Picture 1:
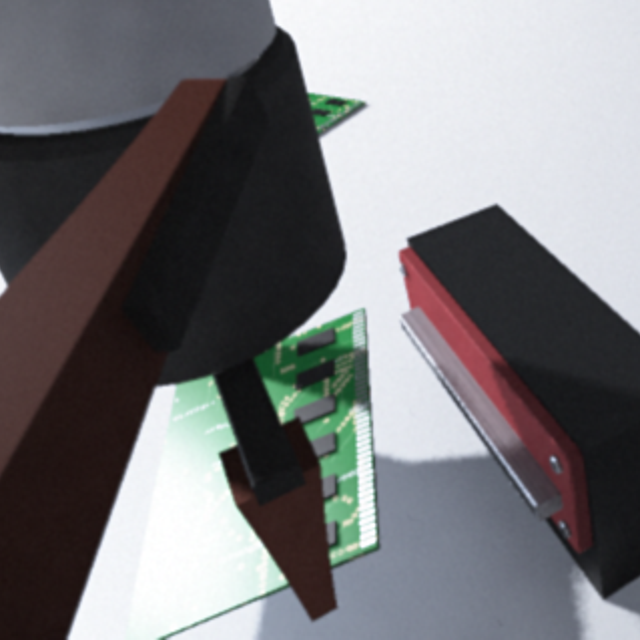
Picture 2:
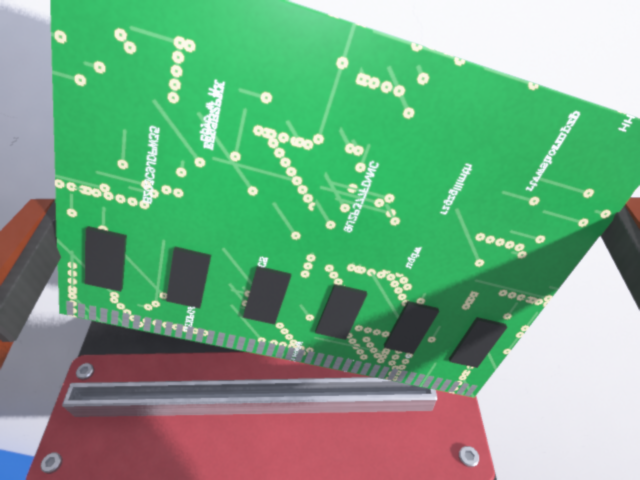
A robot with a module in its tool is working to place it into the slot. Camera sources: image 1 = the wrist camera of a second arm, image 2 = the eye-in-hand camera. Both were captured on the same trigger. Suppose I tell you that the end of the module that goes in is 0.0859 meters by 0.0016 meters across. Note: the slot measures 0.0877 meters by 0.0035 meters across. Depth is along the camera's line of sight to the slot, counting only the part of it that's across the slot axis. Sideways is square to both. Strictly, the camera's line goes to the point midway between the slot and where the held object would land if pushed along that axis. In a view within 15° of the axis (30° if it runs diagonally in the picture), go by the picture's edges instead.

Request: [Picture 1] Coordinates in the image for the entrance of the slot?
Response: (458, 404)
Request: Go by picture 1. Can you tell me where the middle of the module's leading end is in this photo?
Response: (371, 410)
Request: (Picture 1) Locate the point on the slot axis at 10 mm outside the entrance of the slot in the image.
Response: (425, 420)
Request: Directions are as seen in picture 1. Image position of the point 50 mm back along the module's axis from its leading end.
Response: (199, 480)
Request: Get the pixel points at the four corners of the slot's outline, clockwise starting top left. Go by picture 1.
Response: (400, 320), (533, 505), (534, 515), (402, 328)
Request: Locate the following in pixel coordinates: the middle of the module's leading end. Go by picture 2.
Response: (282, 356)
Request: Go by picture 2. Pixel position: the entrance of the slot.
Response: (248, 390)
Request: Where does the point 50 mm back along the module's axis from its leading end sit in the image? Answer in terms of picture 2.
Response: (367, 129)
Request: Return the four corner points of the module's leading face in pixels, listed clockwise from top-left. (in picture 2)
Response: (74, 310), (463, 390), (465, 396), (70, 316)
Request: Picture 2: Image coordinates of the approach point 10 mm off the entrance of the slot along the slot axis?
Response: (242, 371)
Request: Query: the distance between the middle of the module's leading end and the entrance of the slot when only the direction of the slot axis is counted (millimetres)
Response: 21.6 mm
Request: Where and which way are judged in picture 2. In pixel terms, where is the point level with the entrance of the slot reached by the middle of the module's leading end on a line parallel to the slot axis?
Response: (290, 400)
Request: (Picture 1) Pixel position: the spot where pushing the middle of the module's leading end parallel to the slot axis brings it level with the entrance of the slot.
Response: (442, 377)
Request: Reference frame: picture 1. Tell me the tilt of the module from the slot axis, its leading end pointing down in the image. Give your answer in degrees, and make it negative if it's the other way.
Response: 3
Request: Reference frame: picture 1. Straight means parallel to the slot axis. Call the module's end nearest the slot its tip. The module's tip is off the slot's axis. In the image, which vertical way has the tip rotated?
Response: Down
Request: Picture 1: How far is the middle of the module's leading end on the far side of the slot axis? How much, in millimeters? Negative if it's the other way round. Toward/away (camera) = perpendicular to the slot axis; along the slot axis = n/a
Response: 5.7
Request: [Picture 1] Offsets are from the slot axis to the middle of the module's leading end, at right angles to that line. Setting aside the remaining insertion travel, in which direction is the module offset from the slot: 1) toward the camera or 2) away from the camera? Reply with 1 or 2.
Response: 2
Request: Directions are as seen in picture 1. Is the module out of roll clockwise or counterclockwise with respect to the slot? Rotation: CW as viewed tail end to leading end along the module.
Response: clockwise
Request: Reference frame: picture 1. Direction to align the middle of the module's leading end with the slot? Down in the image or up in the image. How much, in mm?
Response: down, 9.0 mm
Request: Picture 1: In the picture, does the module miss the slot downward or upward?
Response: It misses upward in the picture.
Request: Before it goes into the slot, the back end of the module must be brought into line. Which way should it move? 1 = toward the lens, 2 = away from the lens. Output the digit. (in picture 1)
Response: 1
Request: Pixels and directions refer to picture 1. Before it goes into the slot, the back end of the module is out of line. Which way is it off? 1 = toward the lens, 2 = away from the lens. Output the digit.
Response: 2
